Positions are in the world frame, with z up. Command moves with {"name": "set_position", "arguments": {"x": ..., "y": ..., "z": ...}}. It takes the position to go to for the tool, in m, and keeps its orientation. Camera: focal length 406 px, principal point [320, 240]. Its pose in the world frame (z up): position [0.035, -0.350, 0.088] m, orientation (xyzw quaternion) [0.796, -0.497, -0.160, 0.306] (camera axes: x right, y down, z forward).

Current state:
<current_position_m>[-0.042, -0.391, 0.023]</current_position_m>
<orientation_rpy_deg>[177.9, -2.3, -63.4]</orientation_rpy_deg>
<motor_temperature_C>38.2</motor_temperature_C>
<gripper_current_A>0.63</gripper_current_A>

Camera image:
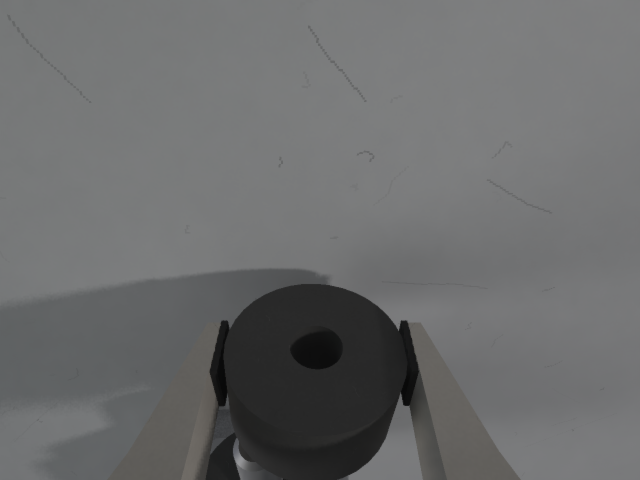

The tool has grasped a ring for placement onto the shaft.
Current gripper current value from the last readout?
0.63 A

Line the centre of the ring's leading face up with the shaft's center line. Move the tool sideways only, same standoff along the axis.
{"name": "set_position", "arguments": {"x": -0.048, "y": -0.378, "z": 0.034}}
